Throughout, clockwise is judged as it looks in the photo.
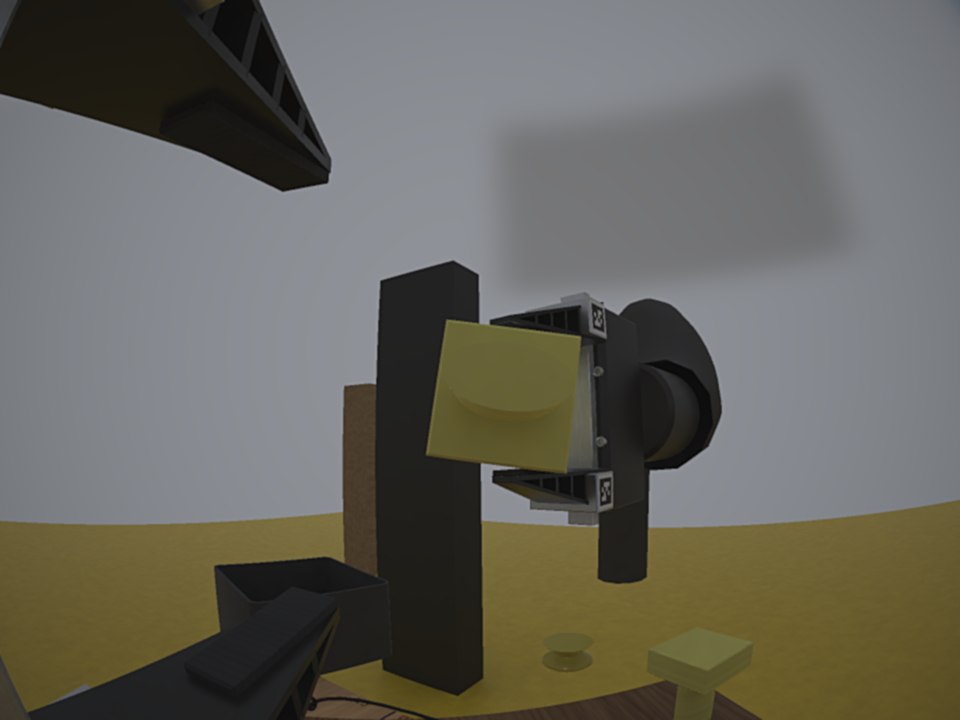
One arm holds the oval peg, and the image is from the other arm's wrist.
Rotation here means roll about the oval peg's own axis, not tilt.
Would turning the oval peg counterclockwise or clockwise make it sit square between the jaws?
counterclockwise

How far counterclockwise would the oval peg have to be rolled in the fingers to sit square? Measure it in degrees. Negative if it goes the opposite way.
+8
